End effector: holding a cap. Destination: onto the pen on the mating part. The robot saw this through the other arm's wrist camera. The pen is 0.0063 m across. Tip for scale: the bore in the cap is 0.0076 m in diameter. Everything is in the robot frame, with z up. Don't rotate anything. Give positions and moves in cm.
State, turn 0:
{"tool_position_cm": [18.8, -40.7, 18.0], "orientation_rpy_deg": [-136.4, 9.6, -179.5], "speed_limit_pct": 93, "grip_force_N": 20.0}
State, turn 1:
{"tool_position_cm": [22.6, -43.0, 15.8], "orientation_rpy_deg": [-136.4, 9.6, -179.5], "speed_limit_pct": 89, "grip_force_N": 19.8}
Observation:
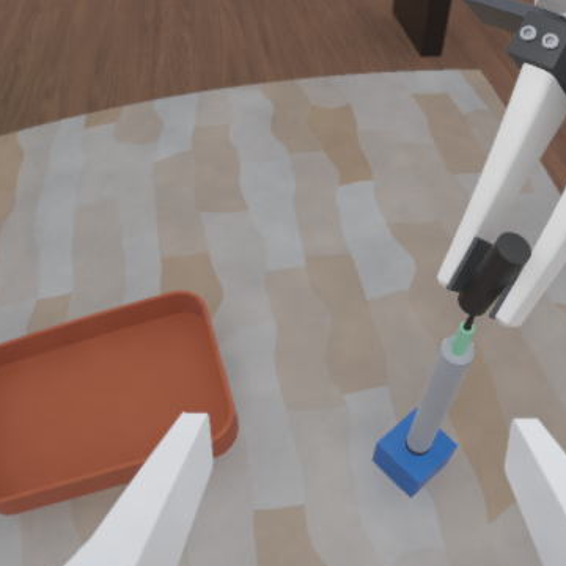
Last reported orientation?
[-136.4, 9.6, -179.5]
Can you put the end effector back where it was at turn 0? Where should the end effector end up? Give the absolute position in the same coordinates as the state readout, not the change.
[18.8, -40.7, 18.0]
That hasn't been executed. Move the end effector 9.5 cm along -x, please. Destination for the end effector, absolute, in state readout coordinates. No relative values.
[13.1, -43.0, 15.8]
